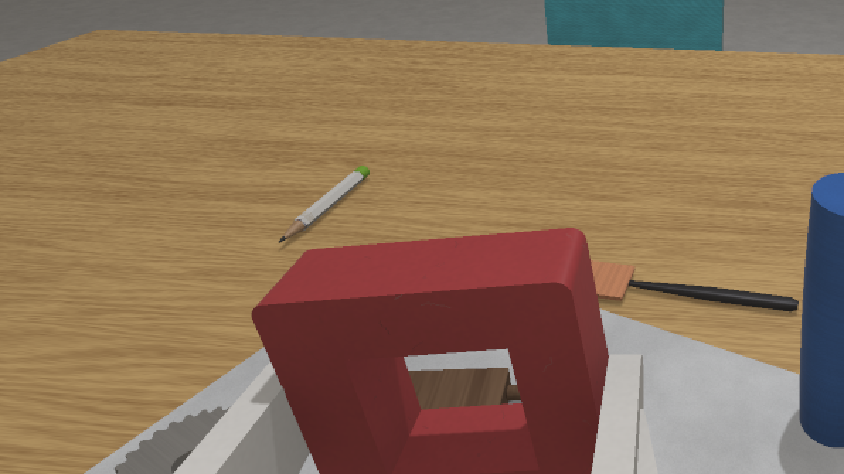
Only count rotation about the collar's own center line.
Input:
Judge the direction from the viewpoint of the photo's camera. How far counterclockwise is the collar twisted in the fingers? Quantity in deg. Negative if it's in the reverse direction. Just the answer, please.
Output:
6

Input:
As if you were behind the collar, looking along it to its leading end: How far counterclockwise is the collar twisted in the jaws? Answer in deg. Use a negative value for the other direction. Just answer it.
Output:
6

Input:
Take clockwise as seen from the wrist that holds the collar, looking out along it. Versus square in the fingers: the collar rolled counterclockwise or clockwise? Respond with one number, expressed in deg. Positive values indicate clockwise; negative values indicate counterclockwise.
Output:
-6

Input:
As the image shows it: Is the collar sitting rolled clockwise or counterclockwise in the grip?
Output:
counterclockwise
